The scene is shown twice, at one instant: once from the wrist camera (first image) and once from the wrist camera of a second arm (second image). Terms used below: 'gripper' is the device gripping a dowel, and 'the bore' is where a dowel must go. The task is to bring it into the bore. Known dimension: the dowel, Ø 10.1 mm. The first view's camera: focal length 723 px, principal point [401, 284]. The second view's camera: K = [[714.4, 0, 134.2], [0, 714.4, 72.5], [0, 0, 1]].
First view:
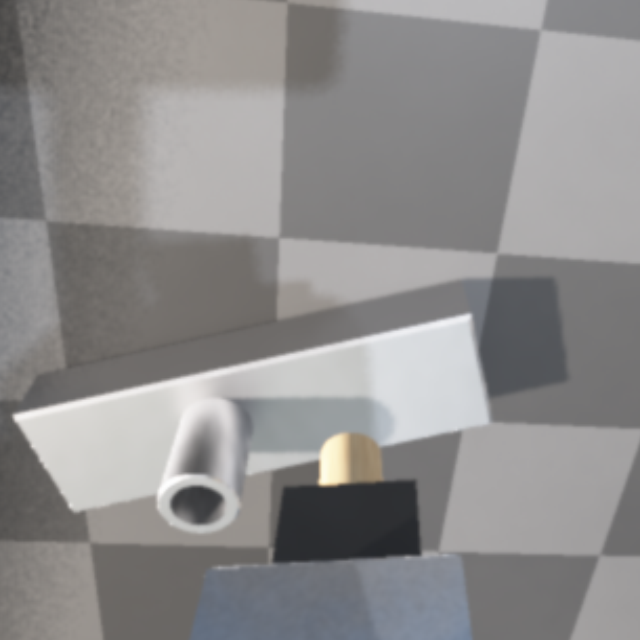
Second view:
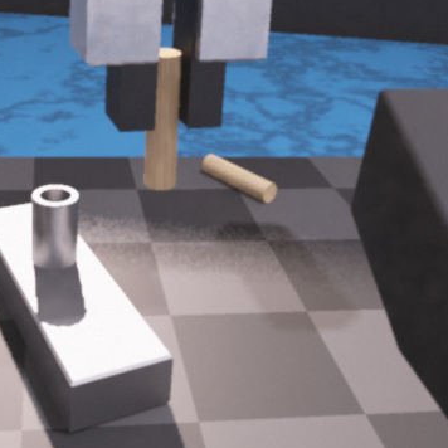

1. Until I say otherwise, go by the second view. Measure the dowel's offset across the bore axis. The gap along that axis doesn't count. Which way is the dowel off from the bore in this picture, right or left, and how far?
Right, 35.2 mm
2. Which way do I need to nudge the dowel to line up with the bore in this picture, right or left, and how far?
Left, 35.2 mm
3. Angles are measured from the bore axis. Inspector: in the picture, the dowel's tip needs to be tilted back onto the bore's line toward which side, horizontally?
Left
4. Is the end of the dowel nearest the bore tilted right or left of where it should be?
right
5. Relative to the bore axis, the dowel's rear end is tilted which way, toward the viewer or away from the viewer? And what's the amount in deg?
0°
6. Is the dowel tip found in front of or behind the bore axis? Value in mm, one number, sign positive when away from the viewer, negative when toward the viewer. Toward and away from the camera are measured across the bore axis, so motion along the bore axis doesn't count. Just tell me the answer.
-26.3
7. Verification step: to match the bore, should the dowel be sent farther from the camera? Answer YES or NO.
YES
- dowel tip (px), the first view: [351, 454]
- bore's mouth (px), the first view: [198, 505]
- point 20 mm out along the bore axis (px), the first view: [179, 586]
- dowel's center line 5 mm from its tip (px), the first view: [351, 476]
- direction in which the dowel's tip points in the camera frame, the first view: [-0.07, -0.51, 0.86]
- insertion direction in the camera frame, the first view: [-0.07, -0.49, 0.87]
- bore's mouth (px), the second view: [55, 195]
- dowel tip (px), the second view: [159, 183]
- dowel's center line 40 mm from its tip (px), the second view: [164, 63]
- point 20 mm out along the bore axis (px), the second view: [56, 143]
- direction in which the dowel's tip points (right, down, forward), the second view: [-0.02, 0.96, 0.29]
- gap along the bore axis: 18.6 mm
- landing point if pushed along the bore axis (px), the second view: [156, 235]
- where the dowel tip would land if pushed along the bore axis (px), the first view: [350, 388]
